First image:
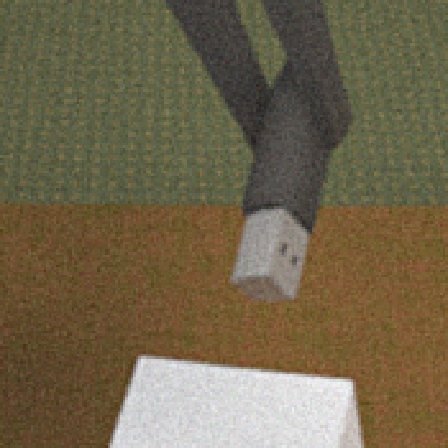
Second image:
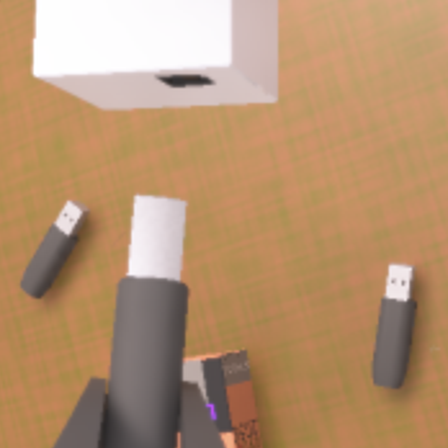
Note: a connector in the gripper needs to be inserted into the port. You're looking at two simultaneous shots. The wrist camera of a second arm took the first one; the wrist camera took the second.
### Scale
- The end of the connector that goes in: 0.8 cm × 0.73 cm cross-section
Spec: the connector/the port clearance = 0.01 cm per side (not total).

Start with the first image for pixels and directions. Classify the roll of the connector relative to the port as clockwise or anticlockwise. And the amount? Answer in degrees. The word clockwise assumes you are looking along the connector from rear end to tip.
20° clockwise
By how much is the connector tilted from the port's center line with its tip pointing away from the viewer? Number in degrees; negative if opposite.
9
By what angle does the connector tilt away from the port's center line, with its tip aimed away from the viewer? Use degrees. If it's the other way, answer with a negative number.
9
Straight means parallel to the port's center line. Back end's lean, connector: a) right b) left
b
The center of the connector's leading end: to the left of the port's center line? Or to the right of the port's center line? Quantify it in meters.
0.003 m right
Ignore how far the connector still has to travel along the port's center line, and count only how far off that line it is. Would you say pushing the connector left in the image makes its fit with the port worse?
No
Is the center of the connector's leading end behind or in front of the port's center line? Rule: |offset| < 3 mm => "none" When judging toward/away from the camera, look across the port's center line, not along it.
none
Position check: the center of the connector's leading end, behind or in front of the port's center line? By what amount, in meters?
0.002 m in front
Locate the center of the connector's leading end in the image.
x=260, y=289
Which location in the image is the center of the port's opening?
x=212, y=393
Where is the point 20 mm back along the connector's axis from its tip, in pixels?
x=287, y=179
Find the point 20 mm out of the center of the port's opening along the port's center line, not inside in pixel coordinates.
x=243, y=283
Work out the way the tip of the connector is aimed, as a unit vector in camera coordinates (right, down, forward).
[-0.19, 0.83, -0.53]
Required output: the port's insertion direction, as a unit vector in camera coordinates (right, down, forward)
[-0.20, 0.73, -0.65]
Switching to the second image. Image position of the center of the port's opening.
x=186, y=80
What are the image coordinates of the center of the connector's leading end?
x=160, y=203
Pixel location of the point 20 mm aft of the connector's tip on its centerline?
x=148, y=339
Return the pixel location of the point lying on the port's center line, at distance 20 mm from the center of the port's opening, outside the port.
x=184, y=216
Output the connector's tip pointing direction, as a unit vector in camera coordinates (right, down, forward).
[0.07, -0.92, 0.39]
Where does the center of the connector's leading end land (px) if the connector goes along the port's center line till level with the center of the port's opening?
x=163, y=80
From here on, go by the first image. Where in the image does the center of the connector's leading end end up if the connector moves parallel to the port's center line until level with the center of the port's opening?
x=233, y=391
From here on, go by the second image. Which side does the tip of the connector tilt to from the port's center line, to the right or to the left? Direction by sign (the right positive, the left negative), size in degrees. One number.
4
